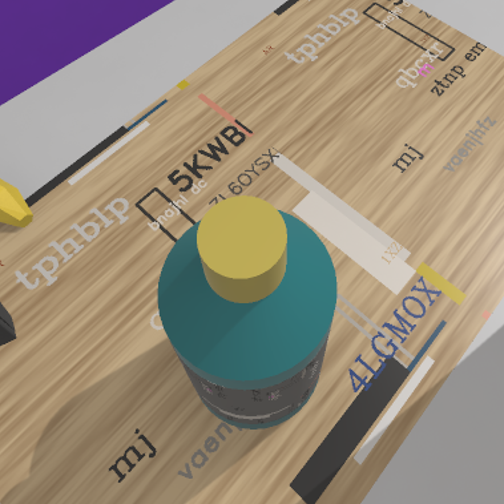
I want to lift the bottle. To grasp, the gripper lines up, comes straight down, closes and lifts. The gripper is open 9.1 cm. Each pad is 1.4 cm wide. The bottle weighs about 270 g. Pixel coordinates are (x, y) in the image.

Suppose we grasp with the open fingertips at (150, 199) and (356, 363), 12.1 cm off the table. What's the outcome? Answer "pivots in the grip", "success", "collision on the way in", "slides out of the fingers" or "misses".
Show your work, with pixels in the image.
Way in: clear.
The fingers overlap it by 2.1 cm from their tips.
Width at the pads: 2.7 cm
Once gripped, the pads press on it head-on.
Weight: about 270 g
Center of mass: (252, 320), 0.4 cm horizontally from the middle of where it's gripped
The pads can hold that.
Answer: success
